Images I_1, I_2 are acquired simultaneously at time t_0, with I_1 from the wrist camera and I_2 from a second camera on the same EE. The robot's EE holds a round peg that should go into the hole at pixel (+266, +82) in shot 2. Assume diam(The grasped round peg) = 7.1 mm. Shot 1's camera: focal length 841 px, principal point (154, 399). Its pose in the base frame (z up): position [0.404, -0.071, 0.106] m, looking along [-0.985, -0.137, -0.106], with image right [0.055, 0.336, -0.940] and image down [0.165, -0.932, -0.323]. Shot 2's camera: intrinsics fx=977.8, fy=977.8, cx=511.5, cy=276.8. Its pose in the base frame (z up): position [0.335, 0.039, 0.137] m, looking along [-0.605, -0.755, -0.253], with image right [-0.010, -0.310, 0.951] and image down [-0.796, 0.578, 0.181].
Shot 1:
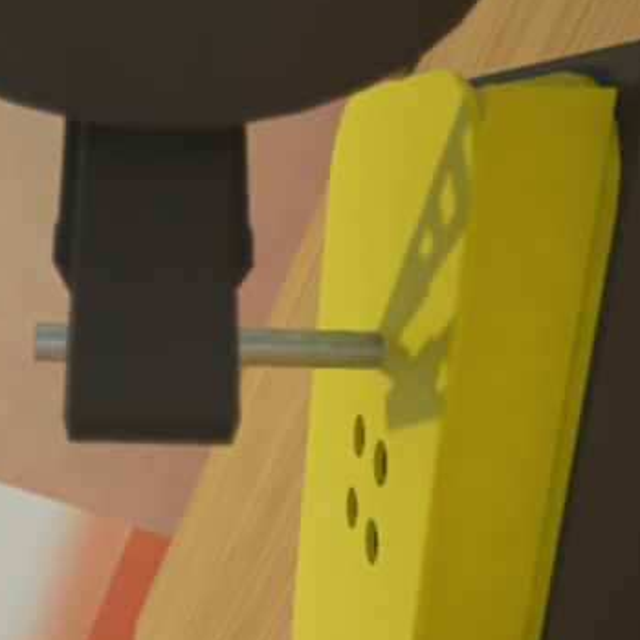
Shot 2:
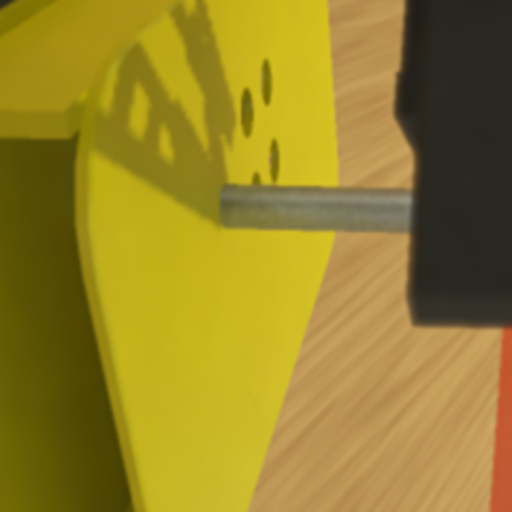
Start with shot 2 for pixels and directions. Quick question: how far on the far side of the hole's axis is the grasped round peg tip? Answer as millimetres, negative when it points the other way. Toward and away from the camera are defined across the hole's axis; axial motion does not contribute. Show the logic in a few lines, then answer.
Shot 2: tip at (225, 206), hole at (266, 82)
Shot 1: tip at (378, 350), hole at (371, 541)
Let g be the gap along the axis, d the offset away from shot 2's camera, and s the offset downward in shot 2
s ≈ 21.0 mm
In shot 2 it looks -6.6 mm out along the axis: 0.97 g + 0.22 d - 0.01 s = -6.6
In shot 1 it looks -34.9 mm across the axis (down is positive): 0.67 d - 0.75 s = -34.9
Solving: g = -0.1 mm, d = -28.6 mm
Final answer: -28.6

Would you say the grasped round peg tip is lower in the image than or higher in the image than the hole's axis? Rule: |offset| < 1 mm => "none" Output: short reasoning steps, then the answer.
Tip at (225, 206), hole at (266, 82)
Gap along the axis ≈ 0.1 mm
Pushed straight in, it lands at (224, 206)
Its miss has a component of 124.3 px down in the image
Scale that way ≈ 5.92 px/mm
Offset = 124.3 / 5.92 = 21.0 mm
Final answer: lower
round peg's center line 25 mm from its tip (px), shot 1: (243, 347)
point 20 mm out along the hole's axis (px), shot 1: (265, 539)
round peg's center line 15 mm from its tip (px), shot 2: (321, 208)
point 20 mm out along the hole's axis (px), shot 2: (375, 85)
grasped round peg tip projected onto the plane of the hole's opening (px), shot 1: (378, 350)

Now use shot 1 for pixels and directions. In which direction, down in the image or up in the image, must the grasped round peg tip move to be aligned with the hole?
down

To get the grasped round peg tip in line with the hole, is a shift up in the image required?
no
